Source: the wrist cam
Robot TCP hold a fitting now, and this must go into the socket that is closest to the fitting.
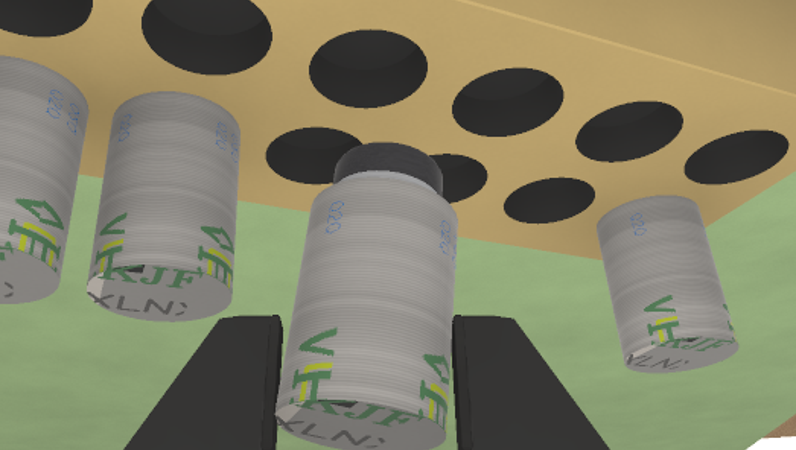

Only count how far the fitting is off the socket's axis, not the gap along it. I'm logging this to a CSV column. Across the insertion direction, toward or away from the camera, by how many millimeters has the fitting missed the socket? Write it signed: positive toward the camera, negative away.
-4.5
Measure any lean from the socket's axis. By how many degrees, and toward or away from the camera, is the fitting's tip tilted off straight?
3 degrees, away from the camera.
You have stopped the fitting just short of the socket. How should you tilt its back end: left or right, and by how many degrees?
Right, 8°
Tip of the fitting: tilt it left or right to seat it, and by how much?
Left by 8°
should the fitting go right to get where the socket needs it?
no
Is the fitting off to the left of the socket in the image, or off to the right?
It's off to the right.
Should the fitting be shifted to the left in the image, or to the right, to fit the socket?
It should be shifted to the left.
